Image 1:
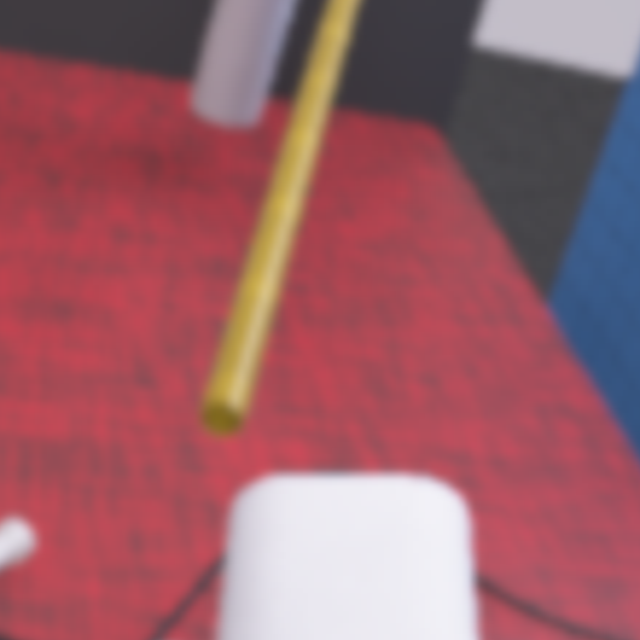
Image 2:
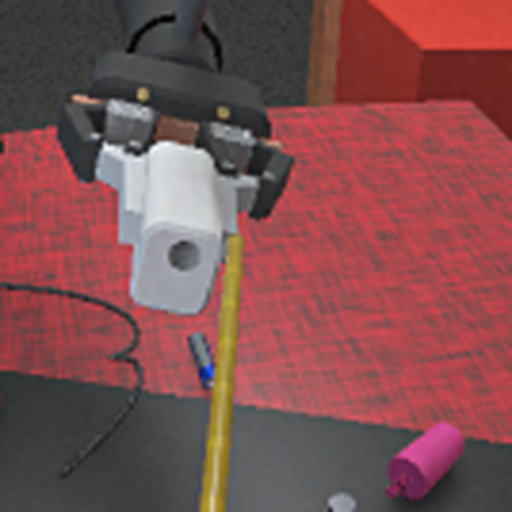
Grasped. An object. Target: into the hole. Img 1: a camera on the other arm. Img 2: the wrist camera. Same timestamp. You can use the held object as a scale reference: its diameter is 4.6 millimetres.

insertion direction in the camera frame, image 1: [-0.03, 0.54, -0.84]
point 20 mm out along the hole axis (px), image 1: (342, 405)
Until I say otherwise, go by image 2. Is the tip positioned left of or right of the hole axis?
right
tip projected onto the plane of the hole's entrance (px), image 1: (217, 451)
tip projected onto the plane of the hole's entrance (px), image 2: (234, 234)
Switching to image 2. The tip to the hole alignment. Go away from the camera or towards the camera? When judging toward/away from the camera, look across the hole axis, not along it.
away
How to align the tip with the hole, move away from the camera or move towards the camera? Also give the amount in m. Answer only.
away, 0.006 m
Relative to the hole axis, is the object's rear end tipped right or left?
left
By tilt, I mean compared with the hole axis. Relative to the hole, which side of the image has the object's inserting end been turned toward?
Right
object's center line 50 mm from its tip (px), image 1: (290, 181)
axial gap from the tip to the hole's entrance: 0.005 m
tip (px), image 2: (235, 242)
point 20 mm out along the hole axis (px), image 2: (185, 288)
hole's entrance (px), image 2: (184, 256)
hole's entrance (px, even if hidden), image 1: (339, 527)
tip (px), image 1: (221, 419)
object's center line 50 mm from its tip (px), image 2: (228, 330)
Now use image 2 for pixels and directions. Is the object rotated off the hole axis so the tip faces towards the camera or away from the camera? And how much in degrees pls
away, 1°
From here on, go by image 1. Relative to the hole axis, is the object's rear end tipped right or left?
right
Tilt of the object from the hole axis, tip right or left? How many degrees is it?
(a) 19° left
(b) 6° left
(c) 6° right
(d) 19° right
b
